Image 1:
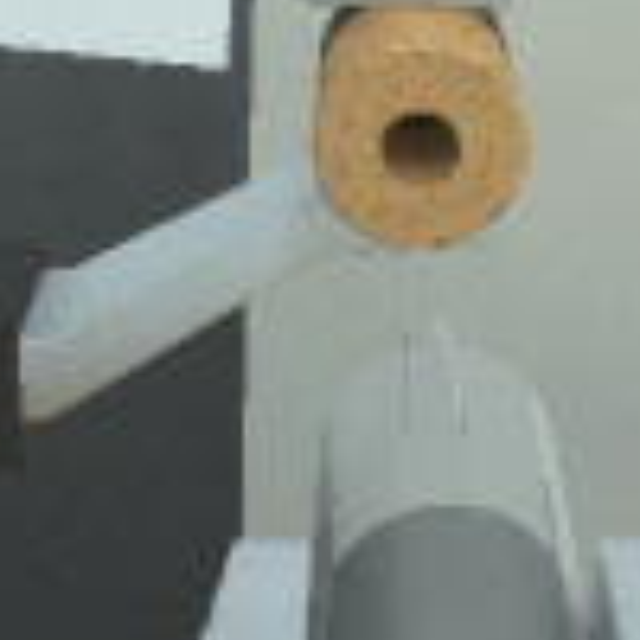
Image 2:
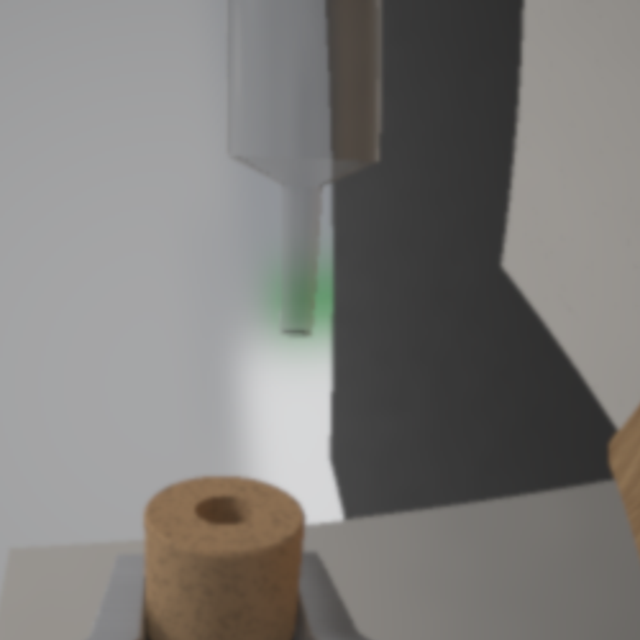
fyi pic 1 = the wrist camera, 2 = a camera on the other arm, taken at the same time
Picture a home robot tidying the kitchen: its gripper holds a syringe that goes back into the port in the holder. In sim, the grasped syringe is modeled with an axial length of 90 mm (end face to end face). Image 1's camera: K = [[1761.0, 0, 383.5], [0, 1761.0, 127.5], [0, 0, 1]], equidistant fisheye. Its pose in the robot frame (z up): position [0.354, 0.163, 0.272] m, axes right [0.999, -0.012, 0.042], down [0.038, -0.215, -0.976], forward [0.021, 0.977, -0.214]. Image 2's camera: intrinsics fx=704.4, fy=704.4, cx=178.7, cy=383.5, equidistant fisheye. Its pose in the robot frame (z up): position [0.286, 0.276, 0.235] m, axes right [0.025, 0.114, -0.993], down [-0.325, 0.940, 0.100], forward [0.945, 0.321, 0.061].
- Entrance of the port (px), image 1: [420, 149]
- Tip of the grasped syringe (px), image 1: [426, 329]
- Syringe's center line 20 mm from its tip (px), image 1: [435, 451]
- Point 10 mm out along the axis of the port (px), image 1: [423, 188]
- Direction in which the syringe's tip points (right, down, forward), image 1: [-0.01, -0.32, 0.95]
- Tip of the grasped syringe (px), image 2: [296, 333]
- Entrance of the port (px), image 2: [224, 510]
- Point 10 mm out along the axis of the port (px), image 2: [227, 434]
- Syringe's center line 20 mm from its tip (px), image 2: [302, 152]
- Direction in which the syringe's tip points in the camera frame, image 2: [0.00, 0.95, 0.32]
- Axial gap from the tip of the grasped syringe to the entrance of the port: 22.1 mm
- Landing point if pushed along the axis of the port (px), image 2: [285, 508]
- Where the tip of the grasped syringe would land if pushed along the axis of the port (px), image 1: [419, 226]
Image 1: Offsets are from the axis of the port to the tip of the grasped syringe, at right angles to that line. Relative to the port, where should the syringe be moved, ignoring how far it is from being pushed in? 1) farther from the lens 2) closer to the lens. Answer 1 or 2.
2
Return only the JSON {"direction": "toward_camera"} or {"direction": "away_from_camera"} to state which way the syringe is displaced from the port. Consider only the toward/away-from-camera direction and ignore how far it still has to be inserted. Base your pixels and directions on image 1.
{"direction": "away_from_camera"}
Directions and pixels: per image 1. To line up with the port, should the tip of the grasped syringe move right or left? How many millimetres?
0.6 mm right
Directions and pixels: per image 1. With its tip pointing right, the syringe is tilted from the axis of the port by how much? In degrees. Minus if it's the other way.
0
